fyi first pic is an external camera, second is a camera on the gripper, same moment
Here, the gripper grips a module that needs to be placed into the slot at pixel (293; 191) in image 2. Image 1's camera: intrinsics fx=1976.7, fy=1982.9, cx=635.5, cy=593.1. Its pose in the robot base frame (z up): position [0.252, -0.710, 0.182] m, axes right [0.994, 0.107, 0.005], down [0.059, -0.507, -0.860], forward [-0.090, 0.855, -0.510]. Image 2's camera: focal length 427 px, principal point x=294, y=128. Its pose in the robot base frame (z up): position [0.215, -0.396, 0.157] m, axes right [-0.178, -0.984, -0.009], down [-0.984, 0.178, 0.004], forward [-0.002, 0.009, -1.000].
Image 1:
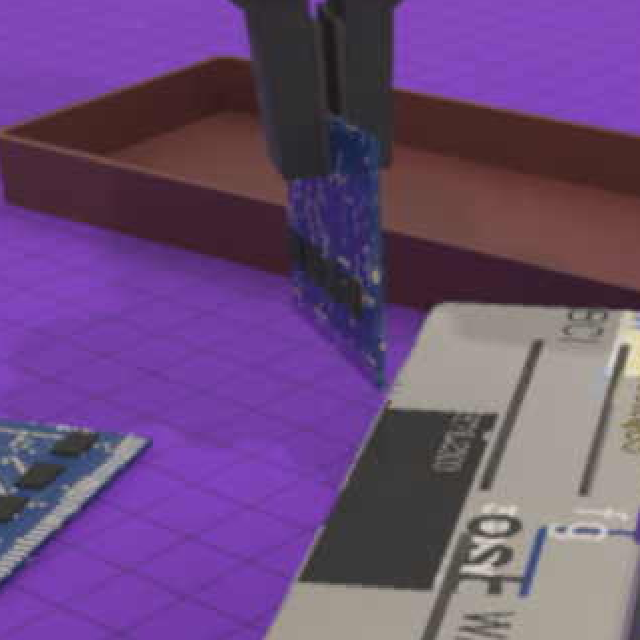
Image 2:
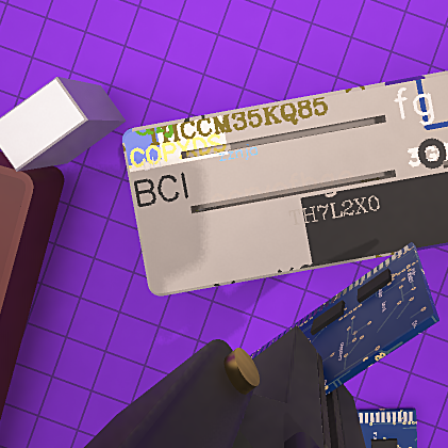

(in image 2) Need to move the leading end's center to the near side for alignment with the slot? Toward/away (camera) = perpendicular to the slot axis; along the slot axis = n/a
Yes
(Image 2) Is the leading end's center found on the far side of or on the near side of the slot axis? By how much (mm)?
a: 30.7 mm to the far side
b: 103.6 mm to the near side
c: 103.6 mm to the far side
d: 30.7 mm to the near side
a
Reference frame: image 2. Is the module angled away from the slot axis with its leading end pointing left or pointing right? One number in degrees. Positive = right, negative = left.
10
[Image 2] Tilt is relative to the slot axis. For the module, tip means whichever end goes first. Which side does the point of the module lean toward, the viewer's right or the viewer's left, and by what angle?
The viewer's right, 10°
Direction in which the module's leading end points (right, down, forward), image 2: [0.18, -0.04, 0.98]
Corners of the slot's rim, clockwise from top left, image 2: x=192, y=206, x=393, y=169, x=394, y=177, x=193, y=213
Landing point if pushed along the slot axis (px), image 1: x=340, y=406
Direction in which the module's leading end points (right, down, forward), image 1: [-0.02, 0.93, 0.36]
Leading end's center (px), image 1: x=335, y=347
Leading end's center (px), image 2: x=321, y=308
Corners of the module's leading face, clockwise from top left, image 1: x=293, y=311, x=302, y=310, x=384, y=388, x=375, y=389
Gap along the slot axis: 11.6 mm
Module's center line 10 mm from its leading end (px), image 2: x=316, y=326
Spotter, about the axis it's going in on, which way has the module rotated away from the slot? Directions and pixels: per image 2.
Counterclockwise
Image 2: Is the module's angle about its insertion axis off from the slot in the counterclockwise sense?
Yes.
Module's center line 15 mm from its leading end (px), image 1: x=332, y=262
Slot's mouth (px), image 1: x=513, y=409
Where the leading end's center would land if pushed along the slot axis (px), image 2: x=319, y=292
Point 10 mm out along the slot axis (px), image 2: x=292, y=197
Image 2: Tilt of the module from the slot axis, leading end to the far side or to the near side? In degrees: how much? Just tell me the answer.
1° to the near side
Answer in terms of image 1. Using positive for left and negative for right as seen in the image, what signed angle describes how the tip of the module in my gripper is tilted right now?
2°
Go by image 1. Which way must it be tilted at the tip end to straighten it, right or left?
right
